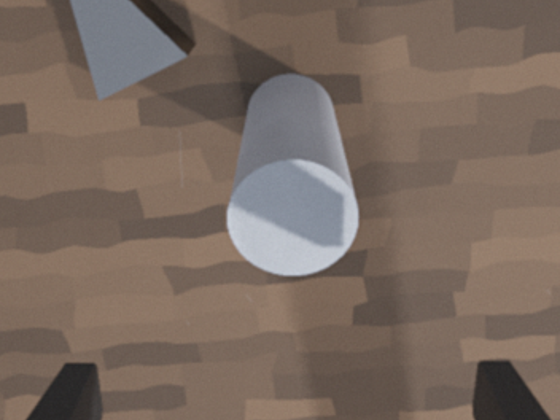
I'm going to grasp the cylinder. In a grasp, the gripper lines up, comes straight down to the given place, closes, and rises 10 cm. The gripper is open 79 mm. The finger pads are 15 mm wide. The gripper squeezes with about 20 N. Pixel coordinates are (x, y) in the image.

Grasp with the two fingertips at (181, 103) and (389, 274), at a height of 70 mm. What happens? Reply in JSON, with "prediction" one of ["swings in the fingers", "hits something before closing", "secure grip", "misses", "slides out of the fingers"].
{"prediction": "secure grip"}
